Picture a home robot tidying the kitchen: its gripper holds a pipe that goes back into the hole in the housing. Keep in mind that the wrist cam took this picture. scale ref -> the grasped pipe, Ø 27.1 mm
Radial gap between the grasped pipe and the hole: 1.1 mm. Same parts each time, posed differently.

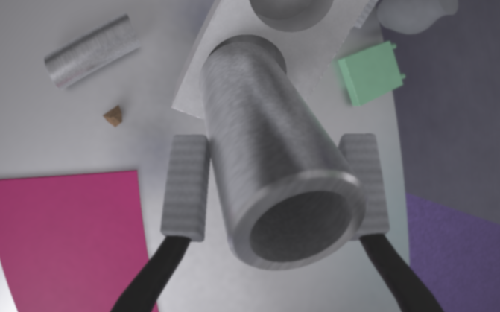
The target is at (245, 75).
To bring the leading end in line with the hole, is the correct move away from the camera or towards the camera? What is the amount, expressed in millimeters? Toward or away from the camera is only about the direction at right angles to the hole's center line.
Away, 1 mm
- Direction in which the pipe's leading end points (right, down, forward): [-0.27, -0.57, 0.78]
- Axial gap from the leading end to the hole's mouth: 5 mm

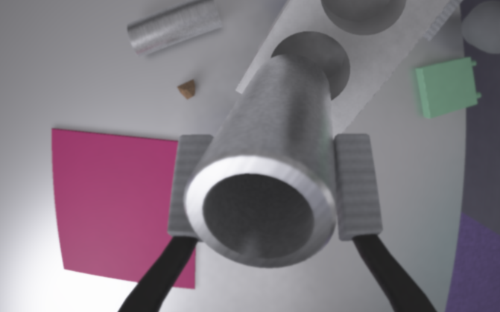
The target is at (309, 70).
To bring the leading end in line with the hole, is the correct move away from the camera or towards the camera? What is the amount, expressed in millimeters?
Towards, 5 mm
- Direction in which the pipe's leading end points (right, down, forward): [0.11, -0.47, 0.87]
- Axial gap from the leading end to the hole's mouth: 9 mm

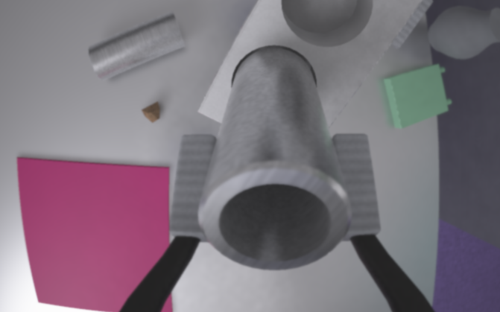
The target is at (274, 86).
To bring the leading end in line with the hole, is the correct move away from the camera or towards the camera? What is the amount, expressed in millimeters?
0 mm
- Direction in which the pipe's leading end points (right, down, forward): [-0.02, -0.53, 0.85]
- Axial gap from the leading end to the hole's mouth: 0 mm

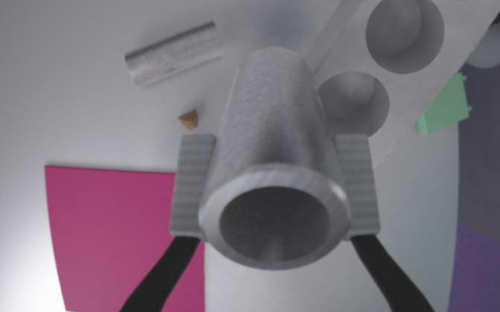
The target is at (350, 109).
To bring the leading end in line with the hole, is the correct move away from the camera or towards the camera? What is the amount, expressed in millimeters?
Away, 17 mm
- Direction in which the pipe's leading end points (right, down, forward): [-0.02, -0.54, 0.84]
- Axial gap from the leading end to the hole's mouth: 0 mm

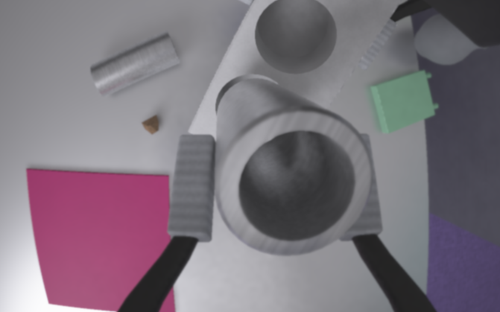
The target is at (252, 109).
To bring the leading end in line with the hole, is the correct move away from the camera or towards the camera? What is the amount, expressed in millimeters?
Away, 4 mm
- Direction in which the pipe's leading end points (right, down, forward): [-0.18, -0.26, 0.95]
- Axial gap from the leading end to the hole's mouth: 13 mm

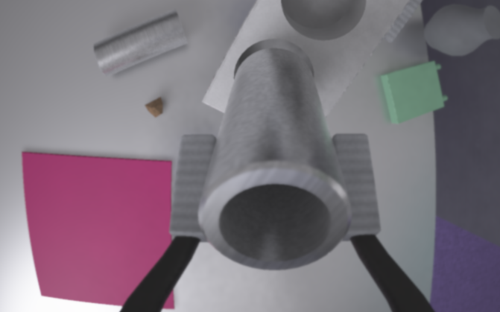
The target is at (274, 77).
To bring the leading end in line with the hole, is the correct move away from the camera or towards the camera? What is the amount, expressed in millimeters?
0 mm
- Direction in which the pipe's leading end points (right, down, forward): [-0.02, -0.53, 0.85]
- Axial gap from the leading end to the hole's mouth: 8 mm

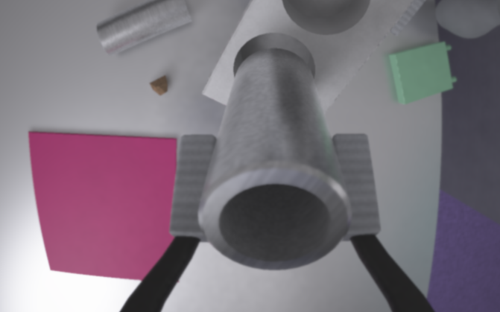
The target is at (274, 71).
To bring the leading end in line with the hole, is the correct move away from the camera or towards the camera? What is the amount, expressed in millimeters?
Towards, 2 mm
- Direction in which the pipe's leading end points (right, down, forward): [-0.02, -0.53, 0.85]
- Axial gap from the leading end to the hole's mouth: 7 mm
